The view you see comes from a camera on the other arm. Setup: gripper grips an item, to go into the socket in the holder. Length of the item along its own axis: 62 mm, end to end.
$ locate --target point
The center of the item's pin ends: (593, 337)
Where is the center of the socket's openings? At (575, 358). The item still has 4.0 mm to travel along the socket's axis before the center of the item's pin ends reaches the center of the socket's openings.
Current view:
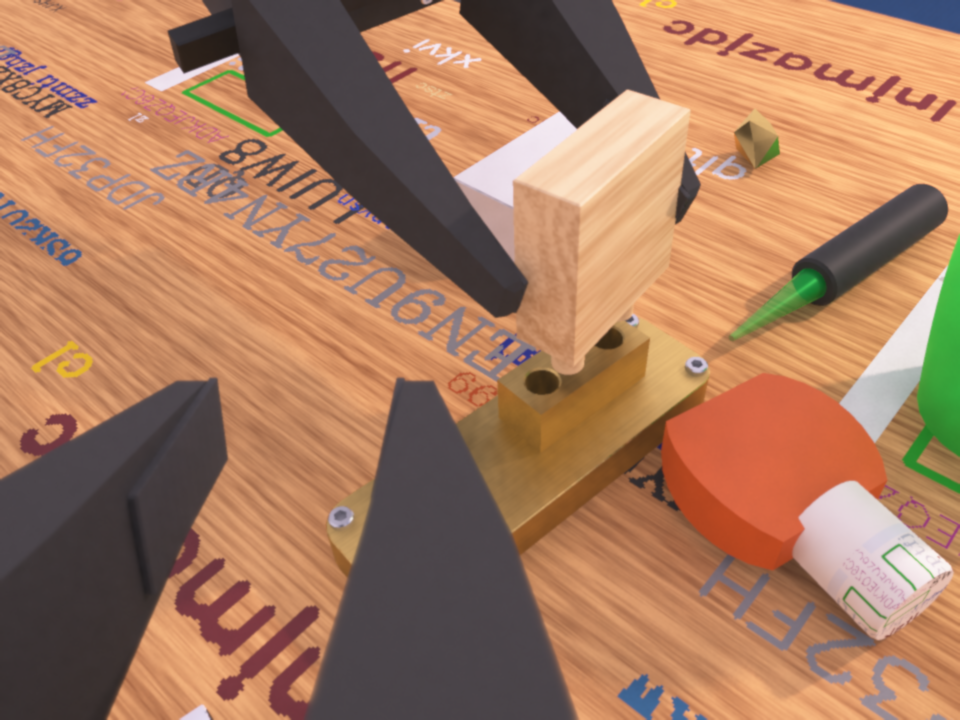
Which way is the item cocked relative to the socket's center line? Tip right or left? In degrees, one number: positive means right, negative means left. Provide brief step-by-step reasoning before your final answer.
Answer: Tip at (593, 337)
50 mm back along its center line: (602, 185)
If it were straight, that would be at (604, 184)
The difference has a component of 1.1 px left
At about 4.27 px/mm, that's 1.1 / 4.27 = 0.3 mm
Its rear end leans asin(0.3 / 50) = 0° that way
Final answer: 0
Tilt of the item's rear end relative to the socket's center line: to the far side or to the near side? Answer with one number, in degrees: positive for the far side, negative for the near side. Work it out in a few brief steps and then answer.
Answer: If it were straight, the item would be seen about 46° from end-on
It's seen about 46° from end-on
Its rear end leans 46 - 46 = 0°
Final answer: 0
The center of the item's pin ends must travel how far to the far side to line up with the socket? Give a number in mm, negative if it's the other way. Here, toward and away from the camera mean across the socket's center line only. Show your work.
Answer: Tip at (593, 337), socket at (575, 358)
Gap along the axis ≈ 4.0 mm
Pushed straight in, it lands at (592, 348)
Its miss has a component of 11.3 px to the far side
Scale that way ≈ 2.51 px/mm
Offset = 11.3 / 2.51 = 4.5 mm
Final answer: -4.5
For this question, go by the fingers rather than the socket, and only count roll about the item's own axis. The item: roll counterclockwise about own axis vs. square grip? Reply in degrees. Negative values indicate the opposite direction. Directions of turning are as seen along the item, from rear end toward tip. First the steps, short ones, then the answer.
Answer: Across its tip, its midline runs from (580, 331) to (606, 343)
Square in the fingers, that would run from (583, 329) to (602, 346)
So it's rolled about 18° counterclockwise
Final answer: 18
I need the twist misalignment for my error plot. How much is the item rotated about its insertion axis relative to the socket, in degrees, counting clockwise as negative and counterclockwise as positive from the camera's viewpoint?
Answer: 11°
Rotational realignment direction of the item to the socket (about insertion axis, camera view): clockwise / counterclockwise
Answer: clockwise
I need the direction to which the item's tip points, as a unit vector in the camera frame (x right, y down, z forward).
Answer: [0.05, 0.70, 0.71]
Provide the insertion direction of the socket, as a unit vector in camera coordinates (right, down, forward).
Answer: [0.04, 0.70, 0.71]
